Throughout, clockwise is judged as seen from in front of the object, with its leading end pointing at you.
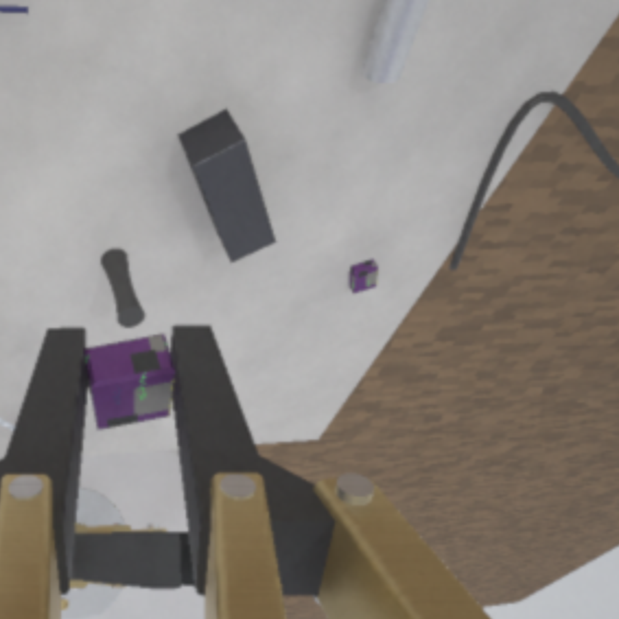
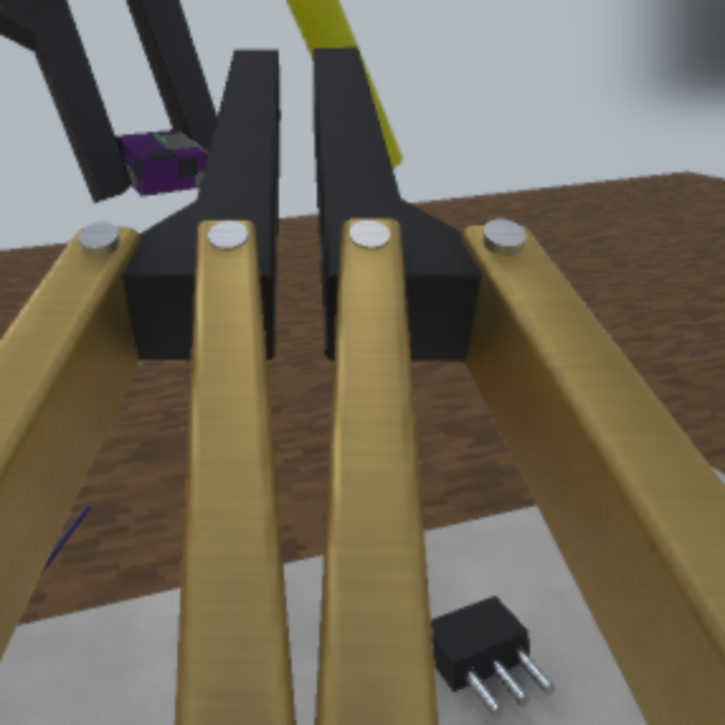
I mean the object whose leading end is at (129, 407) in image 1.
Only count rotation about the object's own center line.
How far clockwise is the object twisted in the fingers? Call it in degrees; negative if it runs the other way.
11
